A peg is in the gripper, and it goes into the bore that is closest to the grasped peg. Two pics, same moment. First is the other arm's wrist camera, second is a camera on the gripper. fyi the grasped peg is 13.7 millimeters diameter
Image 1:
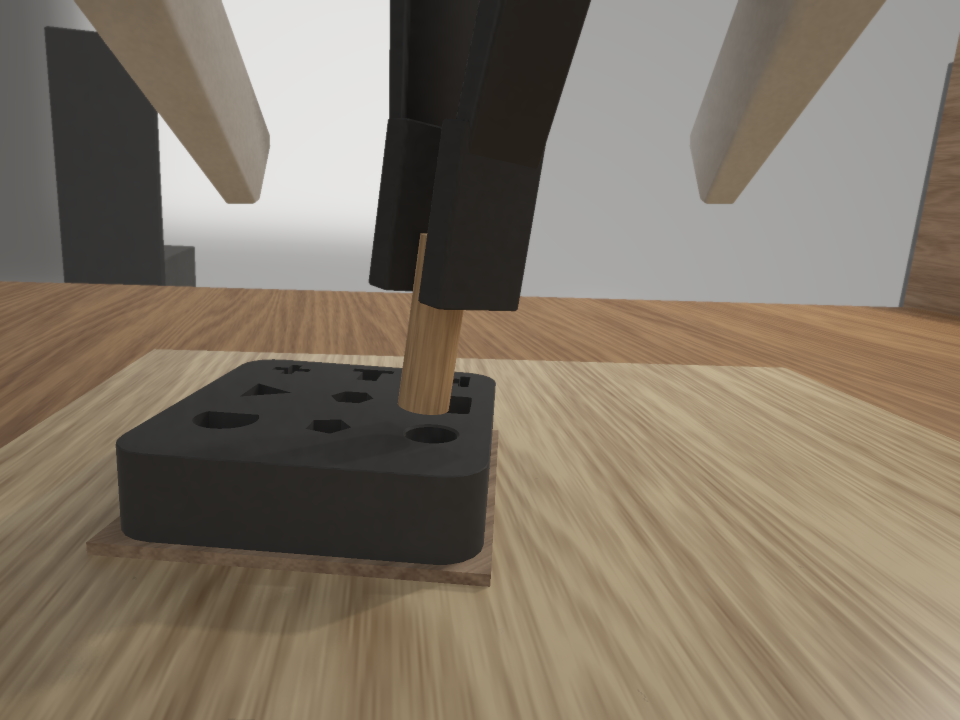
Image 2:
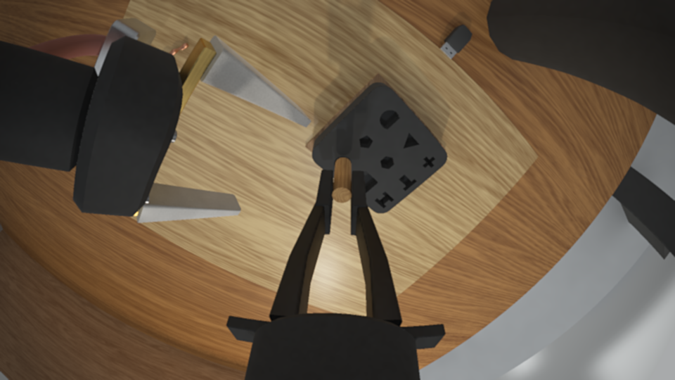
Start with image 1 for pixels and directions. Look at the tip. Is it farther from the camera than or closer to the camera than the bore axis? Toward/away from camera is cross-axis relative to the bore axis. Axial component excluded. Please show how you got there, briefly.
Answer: Image 1: tip at (423, 406), bore at (431, 433)
Image 2: tip at (343, 164), bore at (342, 163)
Let g be the gap along the axis, d the offset away from image 1's camera, and s the offset to the right in image 1
s ≈ -2.5 mm
In image 1 it looks 7.1 mm out along the axis: 0.94 g + 0.33 d = 7.1
In image 2 it looks 0.2 mm across the axis (right is positive): 0.74 d - 0.68 s = 0.2
Solving: g = 8.3 mm, d = -2.0 mm
Answer: Closer
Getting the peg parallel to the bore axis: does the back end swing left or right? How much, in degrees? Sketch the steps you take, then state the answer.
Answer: Tip at (423, 406)
20 mm back along its center line: (433, 333)
If it were straight, that would be at (426, 333)
The difference has a component of 7.2 px right
At about 3.83 px/mm, that's 7.2 / 3.83 = 1.9 mm
Its back end leans asin(1.9 / 20) = 5° that way, so its tip points left
Answer: 5 deg left
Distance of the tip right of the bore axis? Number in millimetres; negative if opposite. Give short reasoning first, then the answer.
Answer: Tip at (423, 406), bore at (431, 433)
Gap along the axis ≈ 8.3 mm
Pushed straight in, it lands at (422, 435)
Its miss has a component of 9.2 px left
Scale that way ≈ 3.68 px/mm
Offset = 9.2 / 3.68 = 2.5 mm
Answer: -2.5
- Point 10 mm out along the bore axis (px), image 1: (432, 398)
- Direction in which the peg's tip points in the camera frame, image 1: [-0.15, 0.96, 0.22]
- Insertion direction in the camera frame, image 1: [-0.06, 0.97, 0.23]
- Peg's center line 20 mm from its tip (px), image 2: (342, 176)
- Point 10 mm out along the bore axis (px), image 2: (343, 168)
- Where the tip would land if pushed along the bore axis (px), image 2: (342, 160)
